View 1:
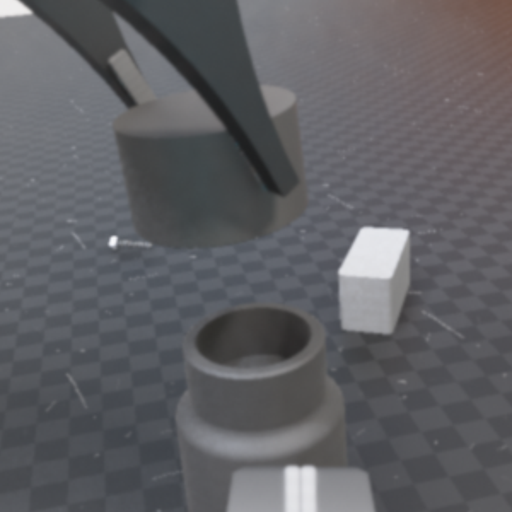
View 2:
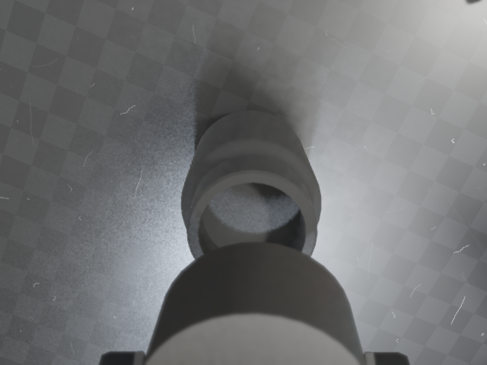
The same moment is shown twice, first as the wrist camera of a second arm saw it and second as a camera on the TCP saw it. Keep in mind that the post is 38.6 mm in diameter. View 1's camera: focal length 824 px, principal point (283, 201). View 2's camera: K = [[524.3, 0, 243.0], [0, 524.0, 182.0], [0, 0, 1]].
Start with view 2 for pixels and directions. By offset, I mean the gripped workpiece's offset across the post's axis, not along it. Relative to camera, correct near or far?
Near
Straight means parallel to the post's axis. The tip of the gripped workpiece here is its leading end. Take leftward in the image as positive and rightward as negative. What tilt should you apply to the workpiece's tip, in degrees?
2°
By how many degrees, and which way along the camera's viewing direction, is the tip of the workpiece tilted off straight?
3° toward the camera
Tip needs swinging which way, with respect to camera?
Away from the camera.
